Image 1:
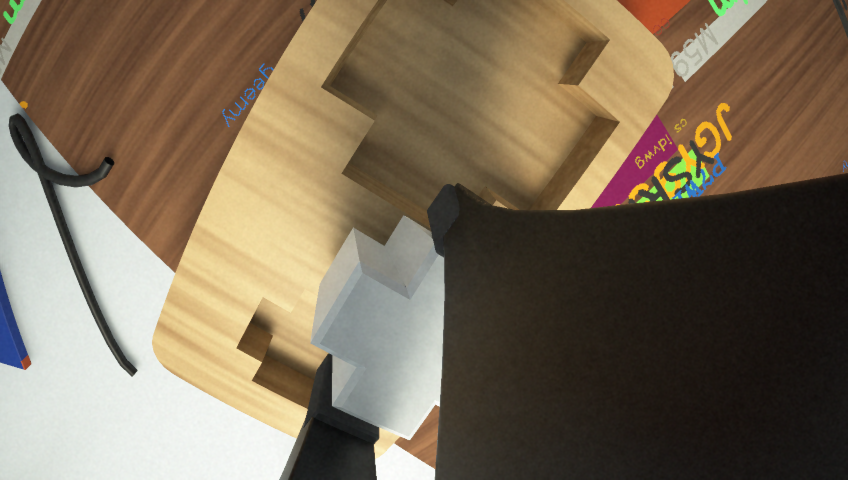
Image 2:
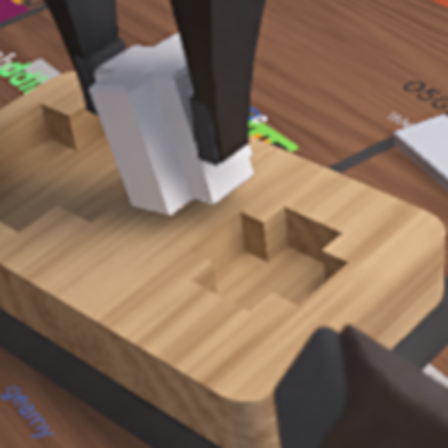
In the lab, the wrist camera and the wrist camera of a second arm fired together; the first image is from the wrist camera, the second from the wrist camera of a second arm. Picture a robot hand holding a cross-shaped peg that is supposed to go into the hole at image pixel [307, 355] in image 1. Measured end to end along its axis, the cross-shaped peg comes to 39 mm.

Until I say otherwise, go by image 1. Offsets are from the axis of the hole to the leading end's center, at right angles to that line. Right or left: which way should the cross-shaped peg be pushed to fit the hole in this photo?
It should be pushed to the left.
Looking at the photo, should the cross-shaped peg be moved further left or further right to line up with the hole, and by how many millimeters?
Further left, 19.6 mm
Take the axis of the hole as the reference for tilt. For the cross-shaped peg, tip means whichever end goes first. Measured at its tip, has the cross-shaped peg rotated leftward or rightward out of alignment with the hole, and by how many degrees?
Leftward, 4.6°
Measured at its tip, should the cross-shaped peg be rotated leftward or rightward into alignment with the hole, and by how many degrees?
Rightward, 4.6°
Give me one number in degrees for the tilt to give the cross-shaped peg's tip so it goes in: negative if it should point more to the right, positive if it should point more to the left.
-4.6°
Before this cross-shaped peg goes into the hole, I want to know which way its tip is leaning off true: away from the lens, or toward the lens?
Away from the lens
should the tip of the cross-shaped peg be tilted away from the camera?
no
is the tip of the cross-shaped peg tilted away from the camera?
yes
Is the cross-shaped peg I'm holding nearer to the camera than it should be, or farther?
It's nearer than it should be.
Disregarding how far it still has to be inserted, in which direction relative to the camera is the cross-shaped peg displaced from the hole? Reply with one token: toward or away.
toward
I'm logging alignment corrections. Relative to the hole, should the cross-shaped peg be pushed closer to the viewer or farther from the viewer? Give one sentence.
It should be pushed farther from the viewer.
